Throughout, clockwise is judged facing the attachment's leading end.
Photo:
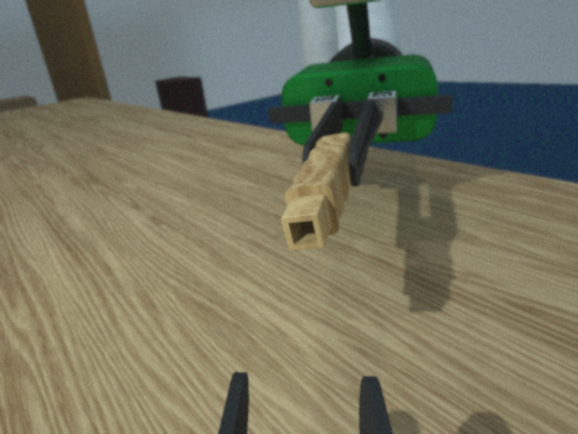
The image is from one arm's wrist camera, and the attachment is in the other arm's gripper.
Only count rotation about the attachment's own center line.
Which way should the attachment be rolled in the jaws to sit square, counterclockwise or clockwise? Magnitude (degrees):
7 deg clockwise
